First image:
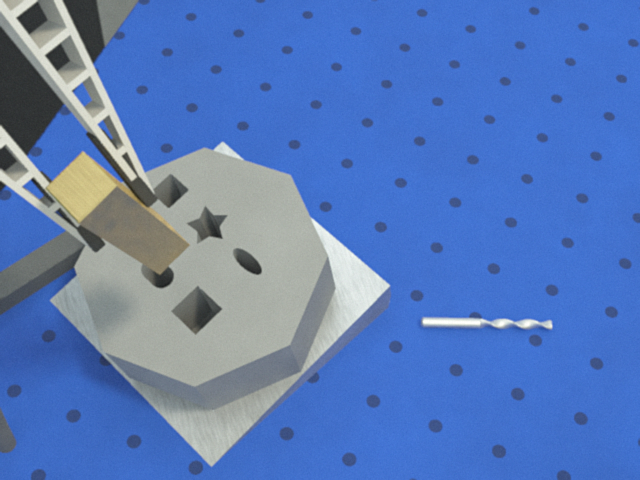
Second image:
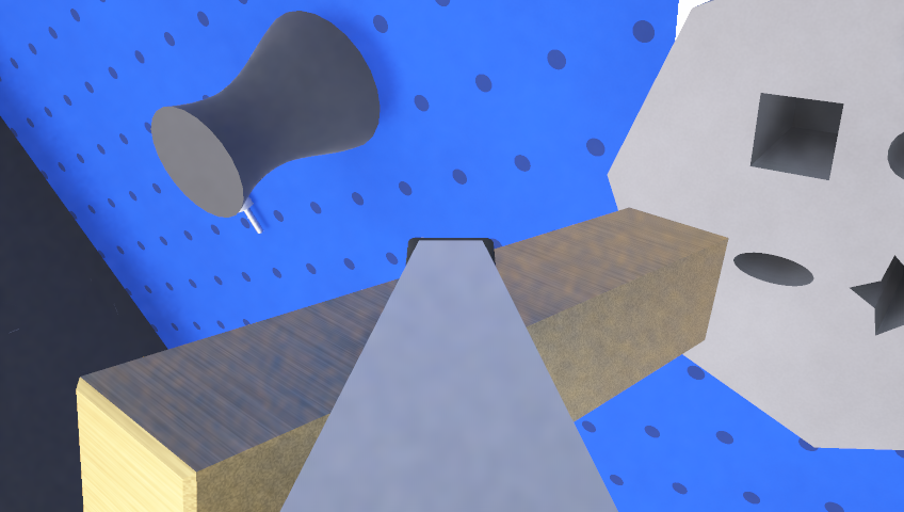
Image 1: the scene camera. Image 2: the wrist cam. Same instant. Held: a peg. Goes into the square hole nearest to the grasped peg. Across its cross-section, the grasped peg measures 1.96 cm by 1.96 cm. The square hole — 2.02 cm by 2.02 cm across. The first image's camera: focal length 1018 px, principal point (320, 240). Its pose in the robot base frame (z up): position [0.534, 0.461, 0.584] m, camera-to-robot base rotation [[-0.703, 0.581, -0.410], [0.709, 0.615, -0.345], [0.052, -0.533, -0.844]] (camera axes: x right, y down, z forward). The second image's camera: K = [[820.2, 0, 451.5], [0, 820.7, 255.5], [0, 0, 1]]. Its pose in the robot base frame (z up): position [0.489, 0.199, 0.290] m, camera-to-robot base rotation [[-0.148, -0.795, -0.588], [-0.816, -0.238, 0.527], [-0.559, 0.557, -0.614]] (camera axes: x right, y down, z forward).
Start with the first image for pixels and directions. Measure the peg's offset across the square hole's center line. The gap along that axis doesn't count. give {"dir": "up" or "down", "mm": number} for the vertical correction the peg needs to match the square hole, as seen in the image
{"dir": "down", "mm": 1.7}
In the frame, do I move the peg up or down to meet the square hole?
down
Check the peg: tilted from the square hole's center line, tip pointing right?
Yes
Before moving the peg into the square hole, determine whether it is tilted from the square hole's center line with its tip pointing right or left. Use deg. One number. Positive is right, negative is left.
+2
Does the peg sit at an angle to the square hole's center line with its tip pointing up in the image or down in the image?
Up
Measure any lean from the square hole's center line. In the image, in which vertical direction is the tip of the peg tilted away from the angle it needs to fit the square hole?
Up
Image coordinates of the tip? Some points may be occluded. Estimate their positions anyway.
(161, 246)
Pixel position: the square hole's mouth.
(196, 310)
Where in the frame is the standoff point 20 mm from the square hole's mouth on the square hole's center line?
(188, 297)
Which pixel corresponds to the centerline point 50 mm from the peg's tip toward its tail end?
(127, 221)
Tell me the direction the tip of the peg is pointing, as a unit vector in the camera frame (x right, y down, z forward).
[0.14, 0.21, 0.97]
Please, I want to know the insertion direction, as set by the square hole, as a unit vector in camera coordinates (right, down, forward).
[0.10, 0.40, 0.91]
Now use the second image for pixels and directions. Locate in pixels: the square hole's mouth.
(794, 136)
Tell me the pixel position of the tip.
(668, 271)
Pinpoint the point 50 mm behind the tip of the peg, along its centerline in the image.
(501, 347)
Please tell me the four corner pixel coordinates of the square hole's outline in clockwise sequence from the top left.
(760, 92), (843, 103), (829, 180), (750, 166)
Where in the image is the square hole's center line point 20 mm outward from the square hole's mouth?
(771, 158)
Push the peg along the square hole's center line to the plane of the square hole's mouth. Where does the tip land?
(794, 144)
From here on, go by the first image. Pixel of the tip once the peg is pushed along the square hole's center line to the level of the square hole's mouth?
(199, 307)
